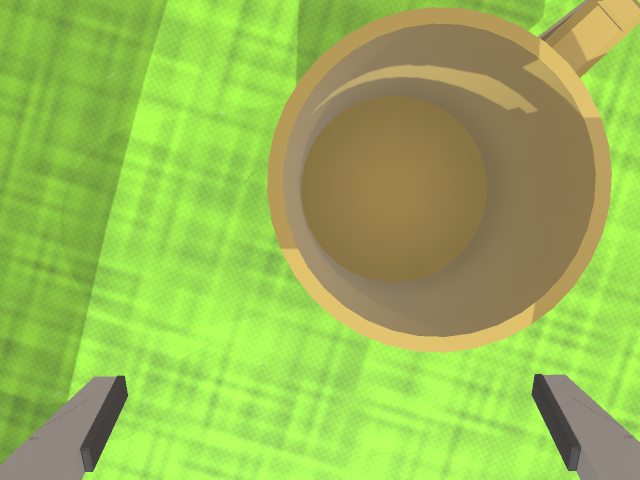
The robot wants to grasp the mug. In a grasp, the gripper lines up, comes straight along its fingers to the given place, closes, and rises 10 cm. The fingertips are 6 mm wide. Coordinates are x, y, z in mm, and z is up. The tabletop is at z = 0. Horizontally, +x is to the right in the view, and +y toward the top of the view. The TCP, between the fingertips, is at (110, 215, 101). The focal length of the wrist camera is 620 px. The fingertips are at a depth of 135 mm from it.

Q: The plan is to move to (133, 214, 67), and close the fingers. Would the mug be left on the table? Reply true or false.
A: true

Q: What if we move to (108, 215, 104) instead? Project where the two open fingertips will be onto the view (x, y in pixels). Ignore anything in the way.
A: (113, 385) and (526, 384)

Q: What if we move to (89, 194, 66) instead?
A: (94, 419) and (411, 418)

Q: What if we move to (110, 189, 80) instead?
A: (156, 458) and (502, 457)

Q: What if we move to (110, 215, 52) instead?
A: (180, 335) and (477, 334)

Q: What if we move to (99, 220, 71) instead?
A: (123, 332) and (454, 331)
